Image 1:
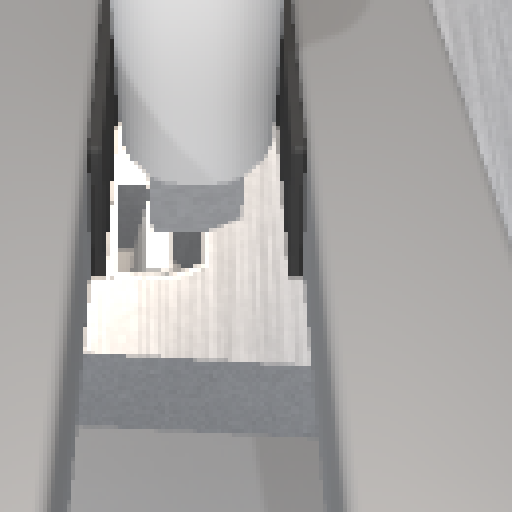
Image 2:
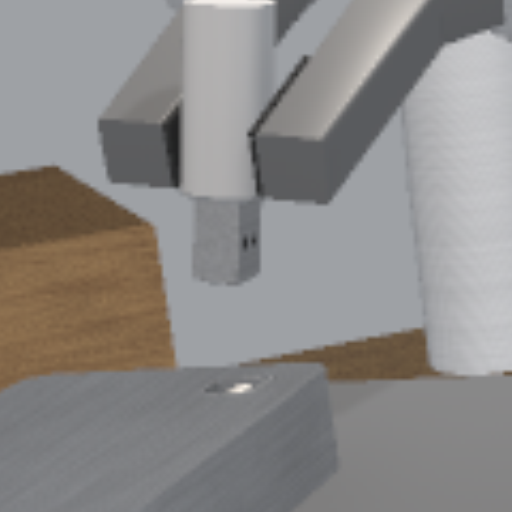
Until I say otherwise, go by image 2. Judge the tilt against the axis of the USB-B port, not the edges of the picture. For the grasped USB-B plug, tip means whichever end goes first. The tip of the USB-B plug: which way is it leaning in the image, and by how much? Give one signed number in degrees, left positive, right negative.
9.2°
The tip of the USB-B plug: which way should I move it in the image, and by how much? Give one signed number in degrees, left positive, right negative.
-9.2°
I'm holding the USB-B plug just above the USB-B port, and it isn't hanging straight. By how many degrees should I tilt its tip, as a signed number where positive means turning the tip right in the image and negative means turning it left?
9.2°
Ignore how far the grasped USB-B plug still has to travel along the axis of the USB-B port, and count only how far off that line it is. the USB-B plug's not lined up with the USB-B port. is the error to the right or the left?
to the right
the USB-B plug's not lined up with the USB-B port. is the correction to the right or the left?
to the left
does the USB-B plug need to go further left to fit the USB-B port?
yes
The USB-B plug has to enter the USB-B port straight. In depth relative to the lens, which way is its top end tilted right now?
Toward the lens
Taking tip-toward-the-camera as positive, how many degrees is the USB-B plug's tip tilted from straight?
-2.0 degrees
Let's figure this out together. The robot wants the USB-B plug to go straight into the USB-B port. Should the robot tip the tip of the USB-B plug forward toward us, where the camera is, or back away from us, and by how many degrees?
Forward toward us, 2.0 degrees.
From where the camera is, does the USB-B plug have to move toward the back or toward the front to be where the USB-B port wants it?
front
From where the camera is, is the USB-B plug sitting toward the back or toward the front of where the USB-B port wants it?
back
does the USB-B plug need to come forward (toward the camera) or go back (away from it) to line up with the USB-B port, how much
forward, 4 mm
